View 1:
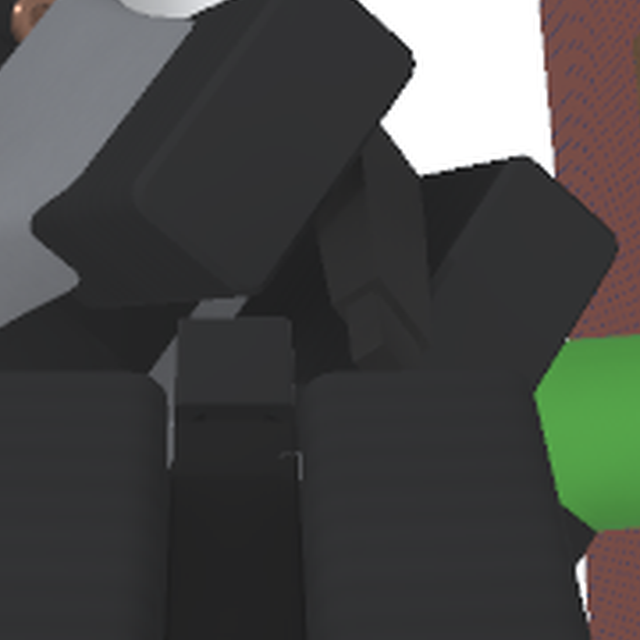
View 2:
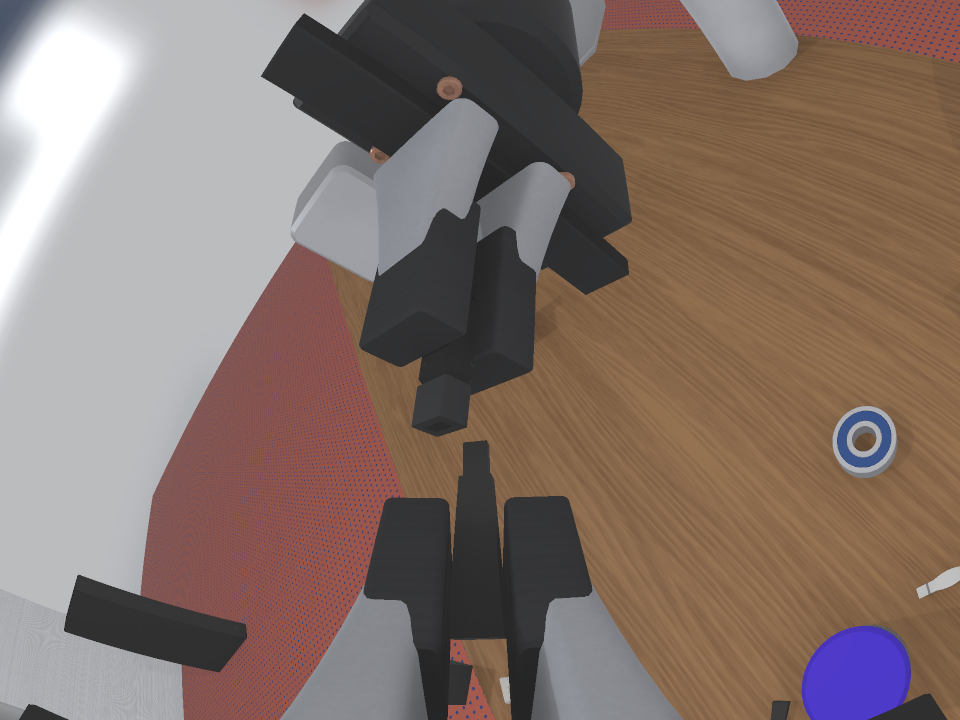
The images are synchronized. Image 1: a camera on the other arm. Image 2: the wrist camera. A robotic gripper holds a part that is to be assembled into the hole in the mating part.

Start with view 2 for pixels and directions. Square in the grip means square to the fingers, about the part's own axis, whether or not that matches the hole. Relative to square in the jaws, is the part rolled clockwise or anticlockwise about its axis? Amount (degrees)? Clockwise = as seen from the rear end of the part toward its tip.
anticlockwise, 11.7°
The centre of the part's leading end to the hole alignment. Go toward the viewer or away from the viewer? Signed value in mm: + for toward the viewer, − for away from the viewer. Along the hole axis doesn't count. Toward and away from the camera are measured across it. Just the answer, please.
5
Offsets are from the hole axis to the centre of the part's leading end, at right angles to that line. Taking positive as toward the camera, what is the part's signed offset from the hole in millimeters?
-5 mm
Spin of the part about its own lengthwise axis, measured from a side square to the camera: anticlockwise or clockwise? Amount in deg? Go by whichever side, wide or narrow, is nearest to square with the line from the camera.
anticlockwise, 11.7°
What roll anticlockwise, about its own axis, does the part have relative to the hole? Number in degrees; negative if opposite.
-35.5
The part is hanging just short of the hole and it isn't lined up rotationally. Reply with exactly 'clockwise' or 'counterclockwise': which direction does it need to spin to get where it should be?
counterclockwise
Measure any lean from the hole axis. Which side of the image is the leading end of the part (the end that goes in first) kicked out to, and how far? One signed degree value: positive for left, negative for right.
5.1°
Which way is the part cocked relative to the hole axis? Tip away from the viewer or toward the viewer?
away
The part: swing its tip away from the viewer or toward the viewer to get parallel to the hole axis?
toward
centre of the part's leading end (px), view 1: (390, 380)
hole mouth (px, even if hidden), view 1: (234, 381)
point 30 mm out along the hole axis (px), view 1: (233, 102)
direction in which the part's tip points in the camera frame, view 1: [0.00, 0.25, -0.97]
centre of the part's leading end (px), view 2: (476, 443)
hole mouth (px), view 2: (438, 426)
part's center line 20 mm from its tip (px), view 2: (477, 564)
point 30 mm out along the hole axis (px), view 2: (415, 623)
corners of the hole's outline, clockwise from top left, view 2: (423, 427), (442, 421), (454, 426), (435, 432)
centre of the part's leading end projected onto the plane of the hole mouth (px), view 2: (476, 441)
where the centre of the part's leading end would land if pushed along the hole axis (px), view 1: (390, 385)
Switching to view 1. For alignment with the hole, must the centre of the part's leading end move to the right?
no
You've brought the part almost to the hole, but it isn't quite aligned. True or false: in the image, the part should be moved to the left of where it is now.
True
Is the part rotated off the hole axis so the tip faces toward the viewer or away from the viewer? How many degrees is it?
toward, 7.3°
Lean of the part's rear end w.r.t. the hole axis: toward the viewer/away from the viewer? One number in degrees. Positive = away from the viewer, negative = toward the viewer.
7.3
